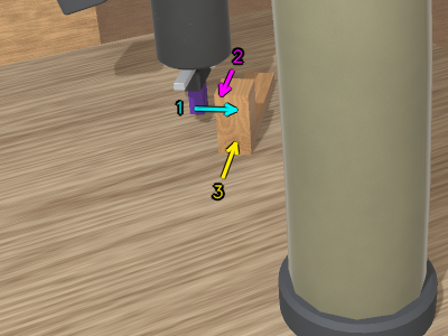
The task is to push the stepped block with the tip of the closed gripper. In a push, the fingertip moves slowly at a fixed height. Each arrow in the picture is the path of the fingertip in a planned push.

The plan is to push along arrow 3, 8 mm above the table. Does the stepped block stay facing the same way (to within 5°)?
Yes
